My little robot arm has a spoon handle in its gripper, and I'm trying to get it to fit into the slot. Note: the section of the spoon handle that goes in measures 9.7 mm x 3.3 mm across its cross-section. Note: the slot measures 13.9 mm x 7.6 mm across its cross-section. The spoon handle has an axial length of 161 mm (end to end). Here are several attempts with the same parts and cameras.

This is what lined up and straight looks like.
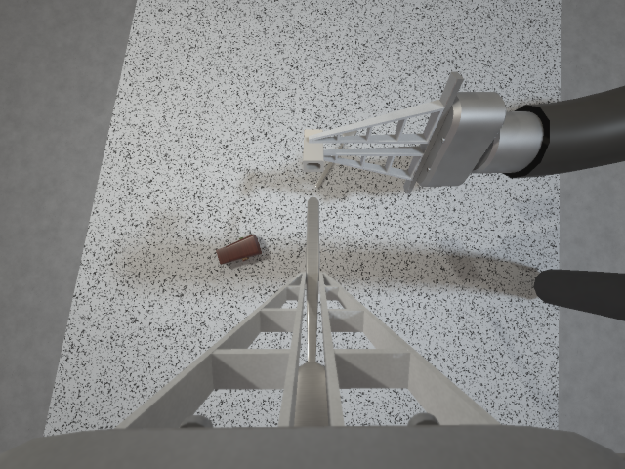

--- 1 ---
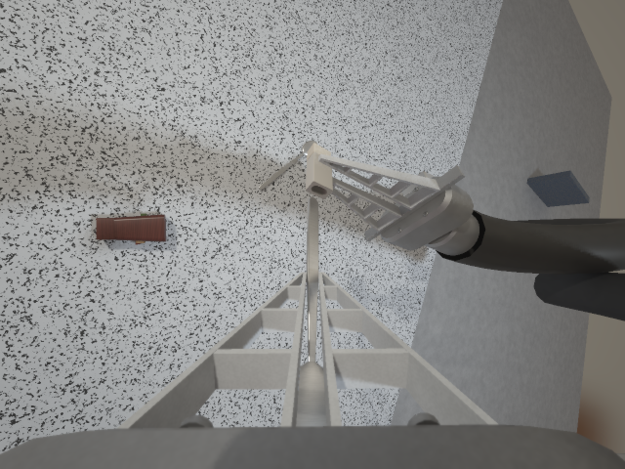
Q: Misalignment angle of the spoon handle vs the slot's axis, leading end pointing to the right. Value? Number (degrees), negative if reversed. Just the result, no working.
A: -0.2
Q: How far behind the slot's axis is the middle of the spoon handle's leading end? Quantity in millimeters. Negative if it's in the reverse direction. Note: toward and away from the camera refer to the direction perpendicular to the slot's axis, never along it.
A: 7.6
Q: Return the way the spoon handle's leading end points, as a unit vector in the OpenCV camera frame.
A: [-0.01, -0.81, 0.58]
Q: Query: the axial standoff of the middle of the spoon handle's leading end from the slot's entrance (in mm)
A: 1.0 mm

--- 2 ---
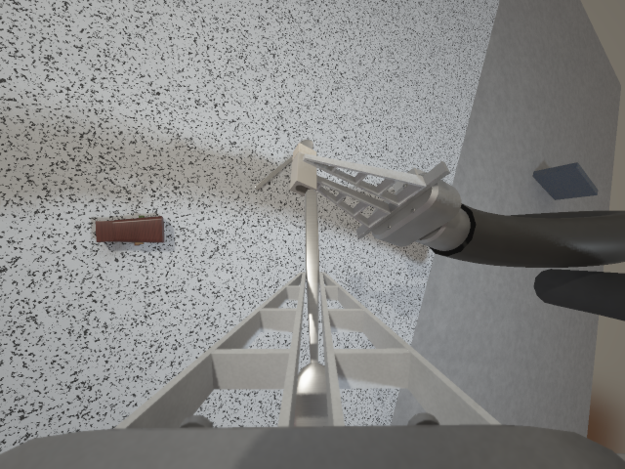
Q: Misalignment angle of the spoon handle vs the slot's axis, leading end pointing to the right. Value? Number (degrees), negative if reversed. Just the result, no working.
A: -1.7
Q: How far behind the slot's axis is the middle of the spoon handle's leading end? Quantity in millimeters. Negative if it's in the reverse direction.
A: -5.4
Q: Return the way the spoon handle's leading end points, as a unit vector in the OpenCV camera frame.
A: [-0.03, -0.89, 0.46]
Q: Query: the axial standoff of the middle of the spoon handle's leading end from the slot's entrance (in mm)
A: 5.6 mm

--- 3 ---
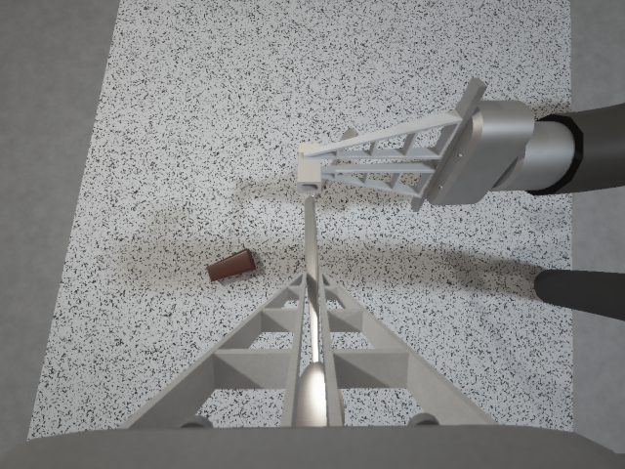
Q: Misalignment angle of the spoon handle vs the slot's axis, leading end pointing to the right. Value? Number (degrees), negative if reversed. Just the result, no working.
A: -2.0
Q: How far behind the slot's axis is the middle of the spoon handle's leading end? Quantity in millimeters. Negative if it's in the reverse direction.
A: 10.1
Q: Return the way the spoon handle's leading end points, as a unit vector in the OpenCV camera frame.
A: [-0.05, -0.82, 0.57]
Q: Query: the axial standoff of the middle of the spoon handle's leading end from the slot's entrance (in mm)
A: 1.3 mm

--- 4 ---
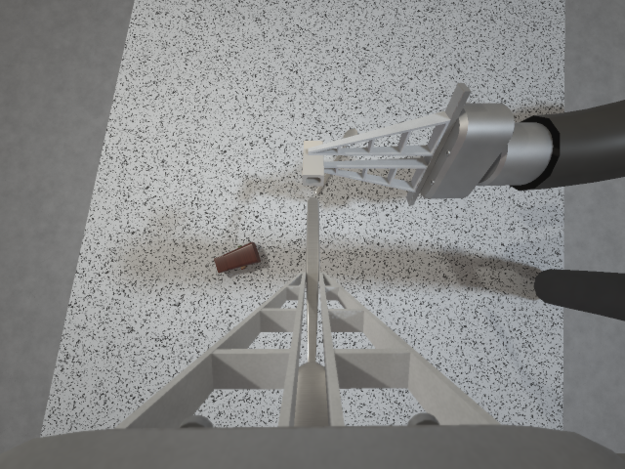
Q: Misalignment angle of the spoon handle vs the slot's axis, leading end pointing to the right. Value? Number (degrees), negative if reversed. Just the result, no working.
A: 0.0
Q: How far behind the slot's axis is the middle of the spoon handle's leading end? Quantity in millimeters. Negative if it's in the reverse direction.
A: -1.2
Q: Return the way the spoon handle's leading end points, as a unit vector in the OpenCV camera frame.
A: [-0.01, -0.81, 0.58]
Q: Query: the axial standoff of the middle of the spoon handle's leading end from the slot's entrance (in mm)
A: 22.5 mm

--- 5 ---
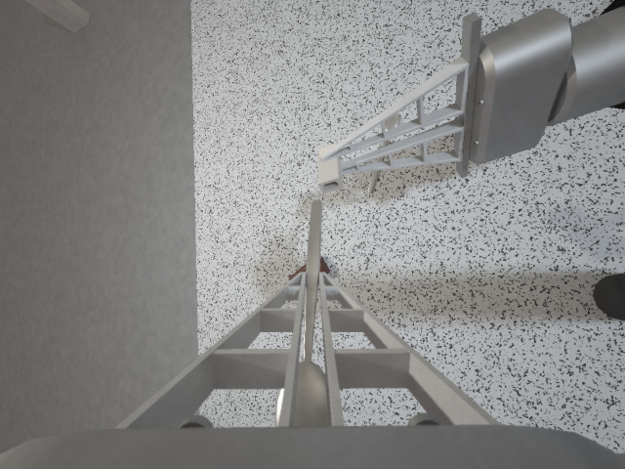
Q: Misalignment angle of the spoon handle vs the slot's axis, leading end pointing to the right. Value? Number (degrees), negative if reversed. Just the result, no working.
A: 1.5
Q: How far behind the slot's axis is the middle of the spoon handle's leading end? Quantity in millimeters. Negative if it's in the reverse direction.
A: 2.4
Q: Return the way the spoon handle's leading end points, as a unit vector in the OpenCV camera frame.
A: [0.04, -0.79, 0.61]
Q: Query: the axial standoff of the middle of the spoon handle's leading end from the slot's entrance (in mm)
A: 14.6 mm

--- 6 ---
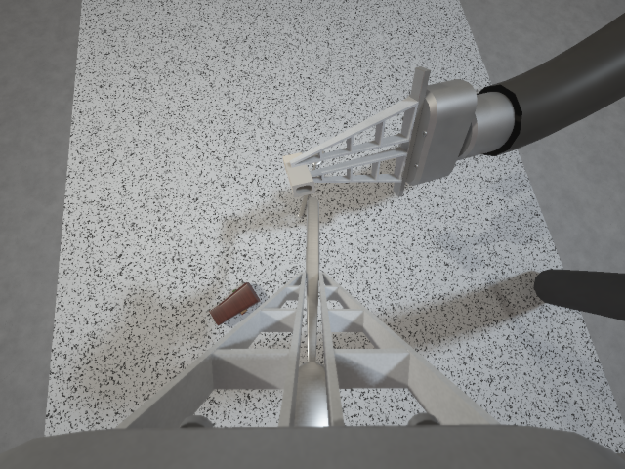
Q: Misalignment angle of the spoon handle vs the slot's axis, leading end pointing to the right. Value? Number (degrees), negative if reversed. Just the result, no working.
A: 15.9
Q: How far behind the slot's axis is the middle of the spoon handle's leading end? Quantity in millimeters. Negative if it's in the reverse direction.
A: 2.8
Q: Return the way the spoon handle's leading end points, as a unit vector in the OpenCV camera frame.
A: [-0.01, -0.81, 0.58]
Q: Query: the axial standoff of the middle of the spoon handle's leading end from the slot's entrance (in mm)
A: 11.6 mm

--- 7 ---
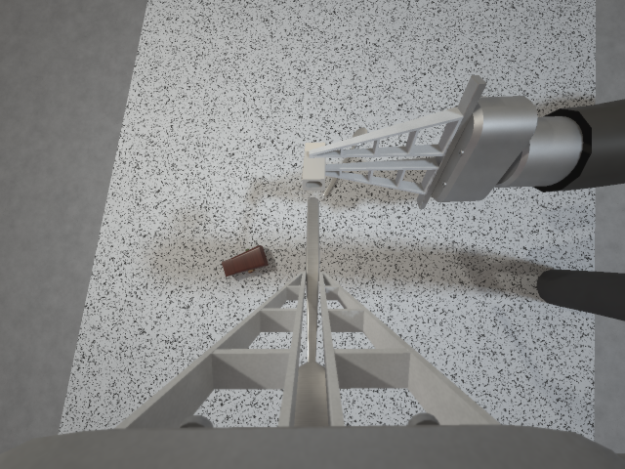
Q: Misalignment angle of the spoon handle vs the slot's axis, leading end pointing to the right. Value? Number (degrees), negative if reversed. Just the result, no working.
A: -1.8
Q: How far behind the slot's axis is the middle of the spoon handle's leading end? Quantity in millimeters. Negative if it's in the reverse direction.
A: 4.9
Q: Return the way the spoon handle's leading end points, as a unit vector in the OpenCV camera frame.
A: [-0.01, -0.81, 0.58]
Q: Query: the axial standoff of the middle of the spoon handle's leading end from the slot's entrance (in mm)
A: 10.7 mm
